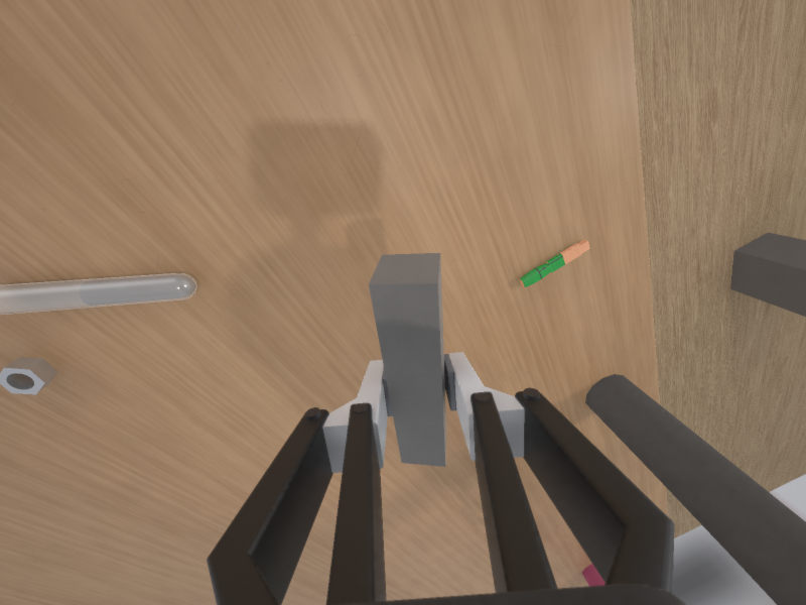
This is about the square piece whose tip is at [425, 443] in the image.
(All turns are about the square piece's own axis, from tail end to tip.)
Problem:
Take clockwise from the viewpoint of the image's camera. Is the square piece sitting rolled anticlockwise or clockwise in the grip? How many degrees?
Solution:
10 degrees clockwise
